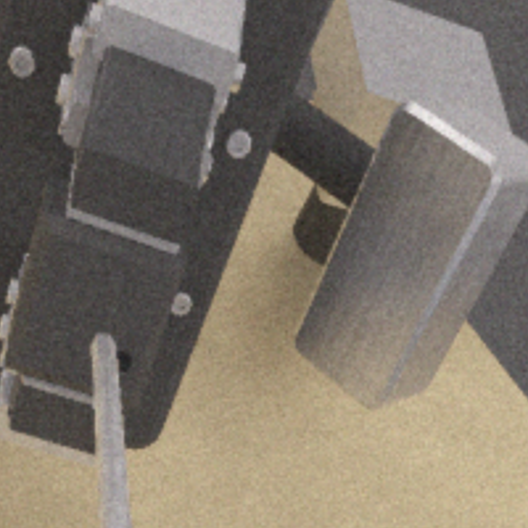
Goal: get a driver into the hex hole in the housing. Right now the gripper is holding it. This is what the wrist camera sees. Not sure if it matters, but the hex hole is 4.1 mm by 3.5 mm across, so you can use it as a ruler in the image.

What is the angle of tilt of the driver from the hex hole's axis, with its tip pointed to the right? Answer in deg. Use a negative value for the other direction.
-2
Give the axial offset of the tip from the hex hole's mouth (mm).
30.6
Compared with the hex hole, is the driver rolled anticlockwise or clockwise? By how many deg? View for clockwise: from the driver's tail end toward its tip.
Can't tell exactly from this view: somewhere between 1° anticlockwise and 31° anticlockwise. I'd look again from closer, or from another side.
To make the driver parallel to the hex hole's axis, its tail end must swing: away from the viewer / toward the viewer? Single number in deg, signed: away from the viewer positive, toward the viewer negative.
1
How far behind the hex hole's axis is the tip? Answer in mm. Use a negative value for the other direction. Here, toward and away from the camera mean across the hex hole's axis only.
-14.7
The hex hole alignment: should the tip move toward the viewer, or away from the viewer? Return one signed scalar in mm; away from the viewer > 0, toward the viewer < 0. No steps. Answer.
14.7
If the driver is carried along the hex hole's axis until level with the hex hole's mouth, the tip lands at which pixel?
(103, 273)
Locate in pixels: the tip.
(103, 344)
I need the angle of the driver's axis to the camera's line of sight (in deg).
19
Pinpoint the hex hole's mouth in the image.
(122, 361)
